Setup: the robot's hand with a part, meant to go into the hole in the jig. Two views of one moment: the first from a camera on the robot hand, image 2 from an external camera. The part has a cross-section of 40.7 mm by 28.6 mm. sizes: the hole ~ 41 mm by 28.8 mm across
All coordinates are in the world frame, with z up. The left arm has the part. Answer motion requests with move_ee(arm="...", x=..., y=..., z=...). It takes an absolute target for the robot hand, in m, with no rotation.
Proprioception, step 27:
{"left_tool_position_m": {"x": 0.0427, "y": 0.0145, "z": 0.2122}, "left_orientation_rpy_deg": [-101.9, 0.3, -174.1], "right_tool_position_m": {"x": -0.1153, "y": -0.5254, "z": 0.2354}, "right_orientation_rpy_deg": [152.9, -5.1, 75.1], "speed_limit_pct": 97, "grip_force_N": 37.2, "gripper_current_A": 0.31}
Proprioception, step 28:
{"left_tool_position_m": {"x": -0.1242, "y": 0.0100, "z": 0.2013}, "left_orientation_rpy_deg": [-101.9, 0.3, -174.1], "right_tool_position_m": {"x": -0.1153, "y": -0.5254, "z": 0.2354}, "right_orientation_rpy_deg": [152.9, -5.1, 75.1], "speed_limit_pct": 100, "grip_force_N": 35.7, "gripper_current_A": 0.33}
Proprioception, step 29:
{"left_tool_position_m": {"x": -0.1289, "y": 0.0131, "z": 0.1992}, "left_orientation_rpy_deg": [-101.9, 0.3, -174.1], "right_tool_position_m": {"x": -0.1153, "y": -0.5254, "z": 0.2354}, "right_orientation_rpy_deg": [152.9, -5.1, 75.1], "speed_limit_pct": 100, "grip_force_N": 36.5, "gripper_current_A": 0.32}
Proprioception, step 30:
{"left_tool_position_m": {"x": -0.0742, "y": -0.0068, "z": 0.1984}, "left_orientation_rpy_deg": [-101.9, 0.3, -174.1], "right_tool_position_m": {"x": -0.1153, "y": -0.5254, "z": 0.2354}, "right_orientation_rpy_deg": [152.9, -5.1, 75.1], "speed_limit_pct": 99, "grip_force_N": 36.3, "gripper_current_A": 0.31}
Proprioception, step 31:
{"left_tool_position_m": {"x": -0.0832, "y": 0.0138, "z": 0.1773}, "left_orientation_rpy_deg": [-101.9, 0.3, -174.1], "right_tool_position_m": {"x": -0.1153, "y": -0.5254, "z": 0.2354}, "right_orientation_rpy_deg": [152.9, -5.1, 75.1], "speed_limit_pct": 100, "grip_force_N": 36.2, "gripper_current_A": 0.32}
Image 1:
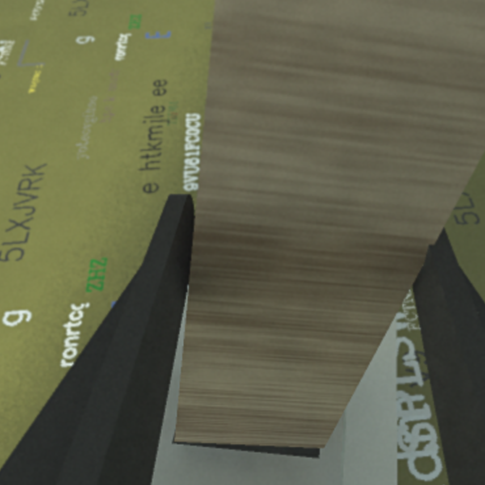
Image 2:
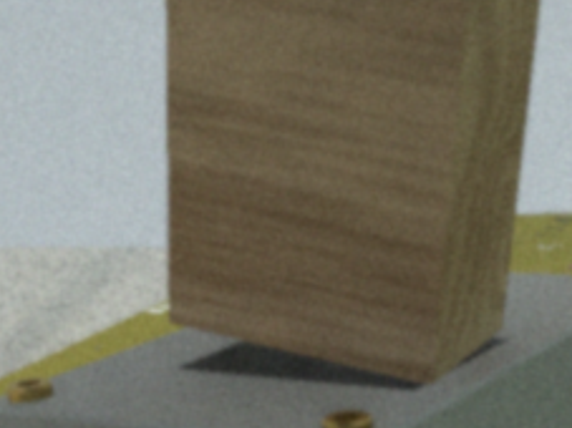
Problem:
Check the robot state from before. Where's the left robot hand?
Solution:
{"x": -0.0832, "y": 0.0138, "z": 0.1773}
